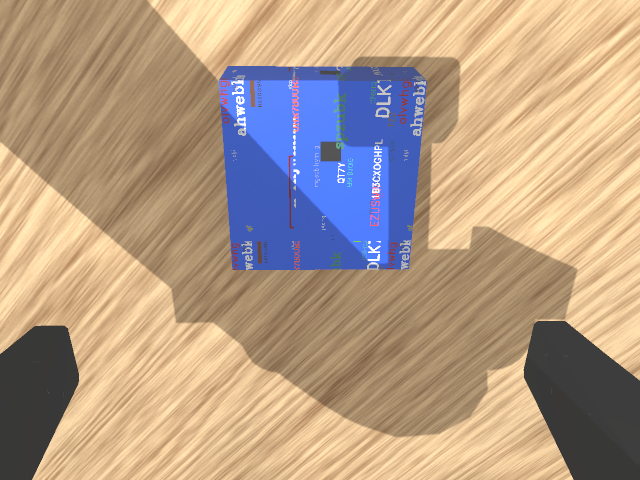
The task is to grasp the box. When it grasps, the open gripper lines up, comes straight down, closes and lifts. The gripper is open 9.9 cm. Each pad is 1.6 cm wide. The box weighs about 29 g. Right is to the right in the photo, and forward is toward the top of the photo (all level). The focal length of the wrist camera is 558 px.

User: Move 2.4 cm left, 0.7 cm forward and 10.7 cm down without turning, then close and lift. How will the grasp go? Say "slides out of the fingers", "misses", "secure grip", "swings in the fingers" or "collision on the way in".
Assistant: collision on the way in
